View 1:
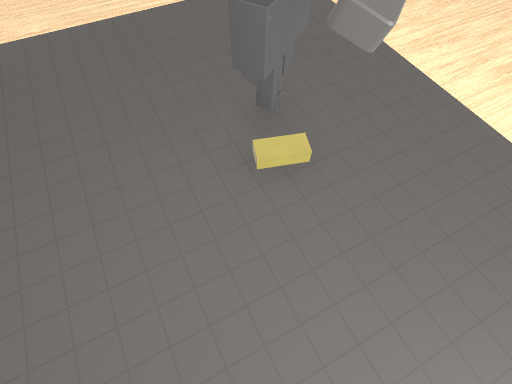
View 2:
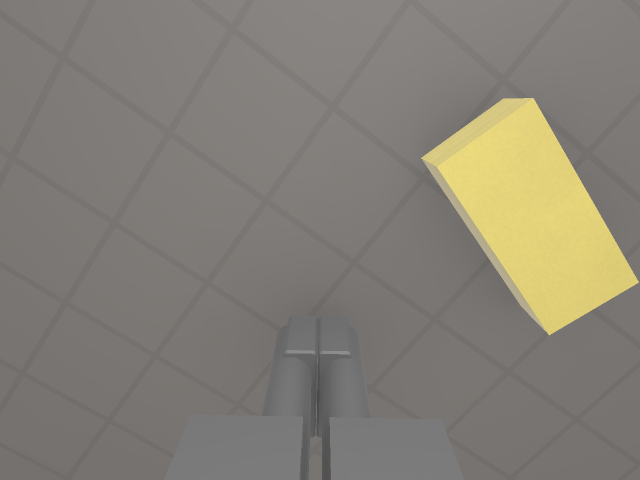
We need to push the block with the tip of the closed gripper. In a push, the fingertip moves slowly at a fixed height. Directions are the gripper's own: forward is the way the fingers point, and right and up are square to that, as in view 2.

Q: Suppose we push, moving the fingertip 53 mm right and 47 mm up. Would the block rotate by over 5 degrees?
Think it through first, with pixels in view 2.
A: The push goes from (317, 355) to (543, 187).
In view 2, it goes mostly right.
The center of mass is at (526, 218). Projected to the push's height, it's at (530, 220).
The push's line passes above the center of mass.
Pushing right, above the center of mass, turns it clockwise.
Answer: Yes
